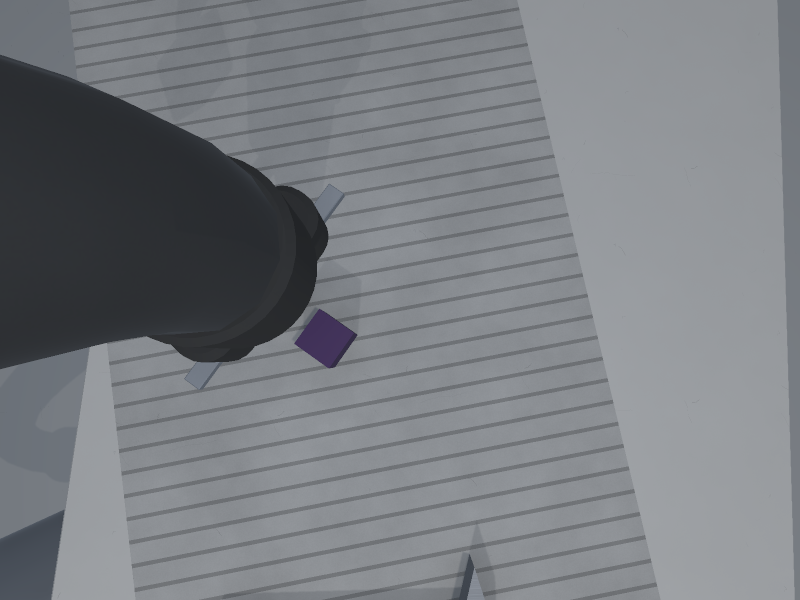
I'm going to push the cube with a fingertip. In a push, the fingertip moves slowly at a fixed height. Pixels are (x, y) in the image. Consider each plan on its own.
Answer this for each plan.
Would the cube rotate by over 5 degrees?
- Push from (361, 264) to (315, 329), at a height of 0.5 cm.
Yes
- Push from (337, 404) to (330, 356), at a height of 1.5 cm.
No
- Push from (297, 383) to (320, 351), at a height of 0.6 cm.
No
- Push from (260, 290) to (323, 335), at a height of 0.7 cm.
No
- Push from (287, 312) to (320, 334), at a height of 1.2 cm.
No
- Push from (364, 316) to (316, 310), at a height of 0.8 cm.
Yes
